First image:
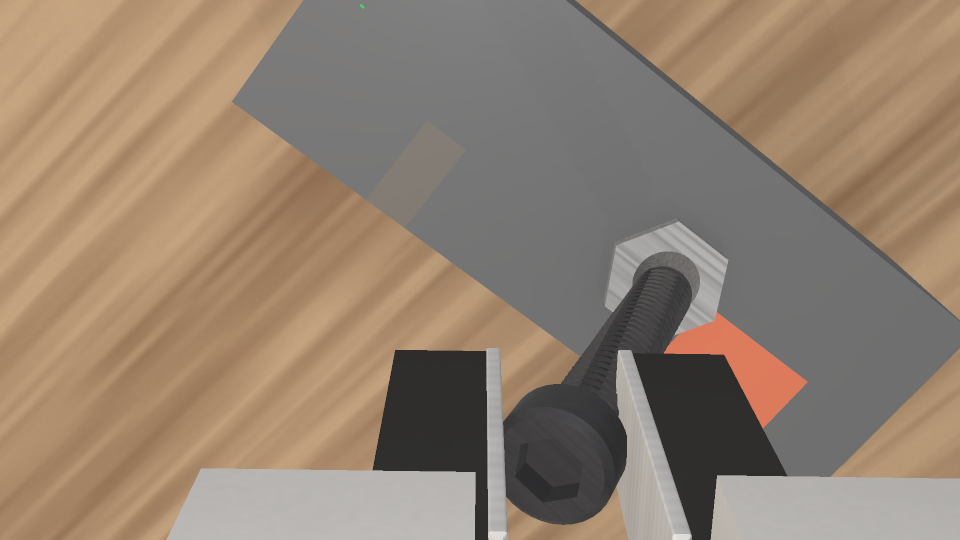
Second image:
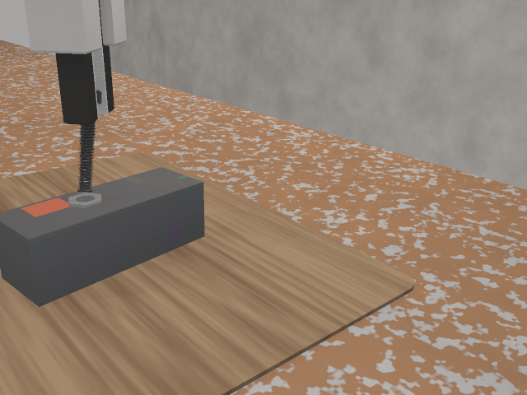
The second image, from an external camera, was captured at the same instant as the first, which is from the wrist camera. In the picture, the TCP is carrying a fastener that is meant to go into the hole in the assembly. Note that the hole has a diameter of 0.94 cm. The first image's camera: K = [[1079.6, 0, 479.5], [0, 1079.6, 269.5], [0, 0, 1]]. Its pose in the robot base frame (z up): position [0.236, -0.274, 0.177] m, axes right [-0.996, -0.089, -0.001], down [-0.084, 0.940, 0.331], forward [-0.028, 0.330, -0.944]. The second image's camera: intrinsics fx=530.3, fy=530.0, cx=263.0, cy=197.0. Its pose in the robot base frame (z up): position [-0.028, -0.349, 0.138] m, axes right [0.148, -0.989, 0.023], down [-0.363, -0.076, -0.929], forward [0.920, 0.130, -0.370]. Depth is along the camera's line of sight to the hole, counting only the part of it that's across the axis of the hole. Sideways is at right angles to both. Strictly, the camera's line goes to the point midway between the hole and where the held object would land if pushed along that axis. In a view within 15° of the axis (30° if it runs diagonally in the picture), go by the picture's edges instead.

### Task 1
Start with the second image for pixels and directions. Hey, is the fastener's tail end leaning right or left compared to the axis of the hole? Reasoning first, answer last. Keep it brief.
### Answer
Leading end at (85, 191)
30 mm back along its center line: (87, 132)
If it were straight, that would be at (78, 134)
The difference has a component of 9.0 px right
At about 2.12 px/mm, that's 9.0 / 2.12 = 4.2 mm
Its tail end leans asin(4.2 / 30) = 8° that way, so its leading end points left
=> right
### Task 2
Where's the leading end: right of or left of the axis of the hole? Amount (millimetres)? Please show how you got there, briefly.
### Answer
Leading end at (85, 191), hole at (85, 198)
Gap along the axis ≈ 3.4 mm
Pushed straight in, it lands at (85, 198)
Its miss has a component of 0.6 px right
Scale that way ≈ 2.07 px/mm
Offset = 0.6 / 2.07 = 0.3 mm
=> right, 0.3 mm
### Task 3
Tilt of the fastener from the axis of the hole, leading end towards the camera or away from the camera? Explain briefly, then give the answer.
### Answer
If it were straight, the fastener would be seen about 70° from end-on
It's seen about 89° from end-on
Its tail end leans 89 - 70 = 19° away from the camera, so its leading end points towards the camera
=> towards
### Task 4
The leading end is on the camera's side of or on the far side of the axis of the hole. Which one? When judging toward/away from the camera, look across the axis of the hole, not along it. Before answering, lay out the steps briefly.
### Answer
The second image: leading end at (85, 191), hole at (85, 198)
The first image: leading end at (664, 292), hole at (666, 283)
Let g be the gap along the axis, d the offset away from the second image's camera, and s the offset to the right in the second image
s ≈ 0.3 mm
In the second image it looks 3.5 mm out along the axis: 0.93 g + 0.36 d = 3.5
In the first image it looks -0.7 mm across the axis (right is positive): -1.0 d + 0.06 s = -0.7
Solving: g = 3.5 mm, d = 0.7 mm
=> far side
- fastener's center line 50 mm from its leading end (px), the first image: (553, 463)
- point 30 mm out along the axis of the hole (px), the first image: (709, 374)
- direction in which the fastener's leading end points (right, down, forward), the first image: [0.36, -0.31, 0.88]
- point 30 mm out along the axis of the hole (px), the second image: (79, 141)
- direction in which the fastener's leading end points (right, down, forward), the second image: [-0.04, 1.00, 0.01]
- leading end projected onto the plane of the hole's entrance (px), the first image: (660, 283)
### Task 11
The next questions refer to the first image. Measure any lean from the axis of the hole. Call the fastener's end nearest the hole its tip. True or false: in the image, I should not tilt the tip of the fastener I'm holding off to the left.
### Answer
False
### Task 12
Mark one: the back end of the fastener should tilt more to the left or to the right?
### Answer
right
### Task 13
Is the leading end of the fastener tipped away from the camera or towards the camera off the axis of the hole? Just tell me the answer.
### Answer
away
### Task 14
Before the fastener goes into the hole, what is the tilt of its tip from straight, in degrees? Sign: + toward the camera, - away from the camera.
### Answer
-10°
